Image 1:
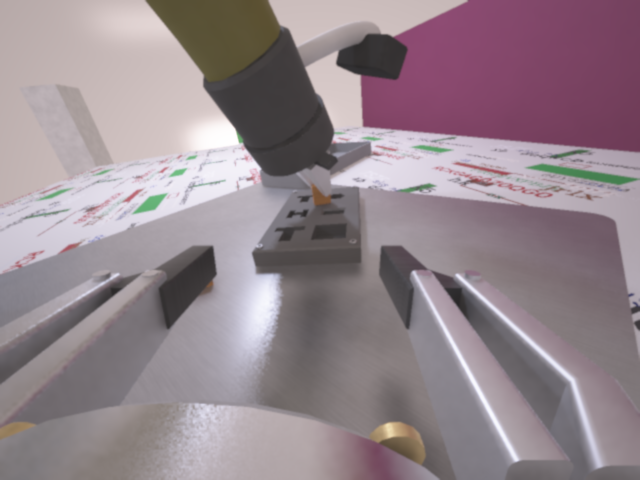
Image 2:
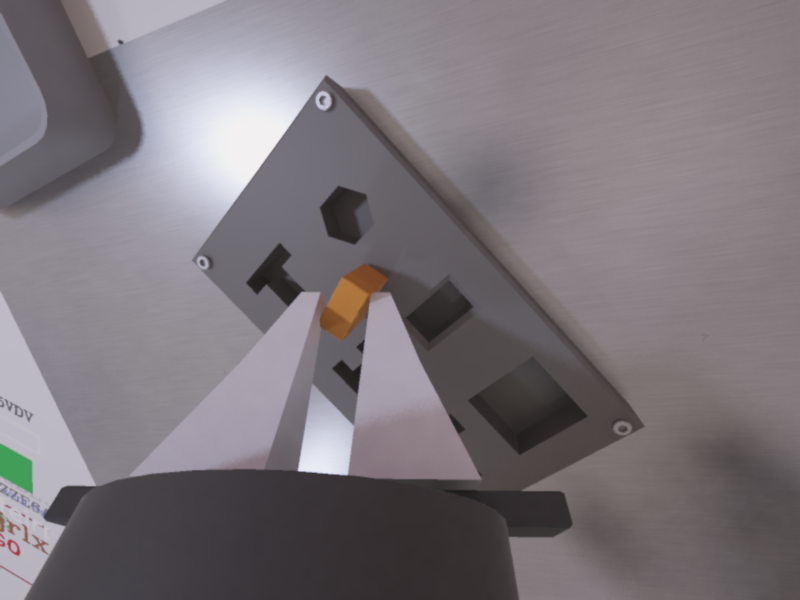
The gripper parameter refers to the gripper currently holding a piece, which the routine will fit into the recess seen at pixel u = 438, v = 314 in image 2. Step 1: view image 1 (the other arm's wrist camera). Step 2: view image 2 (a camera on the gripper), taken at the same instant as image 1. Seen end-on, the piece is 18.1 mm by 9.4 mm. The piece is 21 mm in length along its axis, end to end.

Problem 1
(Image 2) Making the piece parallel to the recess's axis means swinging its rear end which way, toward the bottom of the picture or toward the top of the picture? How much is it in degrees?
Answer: 0 degrees
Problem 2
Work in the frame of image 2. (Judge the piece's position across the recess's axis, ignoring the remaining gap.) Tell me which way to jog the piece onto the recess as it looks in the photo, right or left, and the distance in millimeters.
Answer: Right, 26 millimeters
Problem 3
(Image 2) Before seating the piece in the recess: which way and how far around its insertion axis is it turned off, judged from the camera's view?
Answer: counterclockwise 14°
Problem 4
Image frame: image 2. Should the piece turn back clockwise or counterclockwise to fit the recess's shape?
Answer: clockwise
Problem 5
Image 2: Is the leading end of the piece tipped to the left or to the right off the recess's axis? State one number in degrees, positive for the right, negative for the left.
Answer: 0
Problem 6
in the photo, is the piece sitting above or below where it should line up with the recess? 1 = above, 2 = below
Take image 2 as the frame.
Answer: 1
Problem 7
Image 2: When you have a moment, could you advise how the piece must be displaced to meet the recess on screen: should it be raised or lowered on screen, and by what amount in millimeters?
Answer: Lowered, 7 mm
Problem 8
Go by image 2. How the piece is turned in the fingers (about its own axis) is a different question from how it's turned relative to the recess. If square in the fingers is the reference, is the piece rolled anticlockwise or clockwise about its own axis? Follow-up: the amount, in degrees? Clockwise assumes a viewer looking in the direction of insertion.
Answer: Clockwise, 31 degrees
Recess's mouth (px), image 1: [333, 211]
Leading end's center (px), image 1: [322, 203]
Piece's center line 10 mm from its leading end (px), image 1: [321, 194]
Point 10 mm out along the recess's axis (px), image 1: [332, 201]
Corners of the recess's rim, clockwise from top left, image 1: [323, 209], [344, 208], [343, 212], [322, 214]
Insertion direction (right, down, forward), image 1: [0.12, 0.88, 0.46]
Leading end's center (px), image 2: [364, 291]
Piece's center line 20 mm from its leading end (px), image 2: [343, 309]
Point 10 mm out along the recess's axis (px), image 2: [434, 324]
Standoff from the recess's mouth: 1 mm
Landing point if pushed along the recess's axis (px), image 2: [365, 290]
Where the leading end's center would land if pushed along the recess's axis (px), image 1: [322, 204]
